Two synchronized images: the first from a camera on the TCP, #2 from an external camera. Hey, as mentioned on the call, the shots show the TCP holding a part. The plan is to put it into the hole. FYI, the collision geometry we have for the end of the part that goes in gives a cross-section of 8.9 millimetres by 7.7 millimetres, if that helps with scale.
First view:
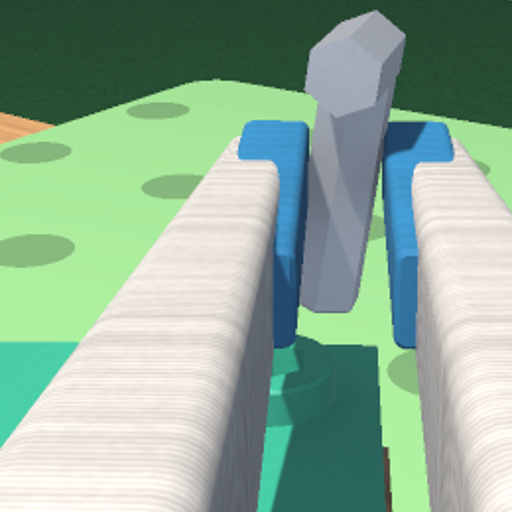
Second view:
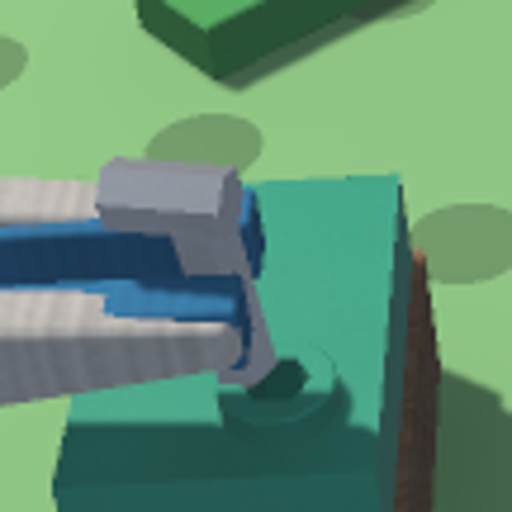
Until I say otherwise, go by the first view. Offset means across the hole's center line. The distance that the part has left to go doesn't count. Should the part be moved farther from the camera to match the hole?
Yes
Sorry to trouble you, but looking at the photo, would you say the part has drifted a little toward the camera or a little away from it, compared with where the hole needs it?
toward
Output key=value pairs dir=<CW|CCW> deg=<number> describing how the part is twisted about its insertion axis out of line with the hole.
dir=CW deg=12
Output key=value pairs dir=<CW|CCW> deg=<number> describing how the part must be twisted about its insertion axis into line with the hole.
dir=CCW deg=12
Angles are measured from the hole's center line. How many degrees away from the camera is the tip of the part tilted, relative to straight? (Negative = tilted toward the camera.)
2°
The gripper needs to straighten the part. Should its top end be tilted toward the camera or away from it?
away
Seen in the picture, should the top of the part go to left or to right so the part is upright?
left
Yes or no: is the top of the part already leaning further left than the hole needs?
no
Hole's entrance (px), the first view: (270, 359)
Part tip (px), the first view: (322, 300)
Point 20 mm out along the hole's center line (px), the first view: (268, 205)
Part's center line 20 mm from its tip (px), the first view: (348, 142)
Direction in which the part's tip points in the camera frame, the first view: [-0.15, 0.95, 0.27]
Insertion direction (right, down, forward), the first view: [0.00, 0.97, 0.25]
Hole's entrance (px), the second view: (275, 379)
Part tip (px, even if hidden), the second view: (245, 363)
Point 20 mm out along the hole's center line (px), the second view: (252, 262)
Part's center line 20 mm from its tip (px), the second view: (213, 259)
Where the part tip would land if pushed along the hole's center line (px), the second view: (255, 414)
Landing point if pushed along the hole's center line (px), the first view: (322, 367)
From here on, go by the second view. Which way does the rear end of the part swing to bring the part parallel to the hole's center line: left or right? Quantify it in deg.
Right, 3 degrees
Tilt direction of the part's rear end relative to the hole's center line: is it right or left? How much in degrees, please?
Left, 3 degrees
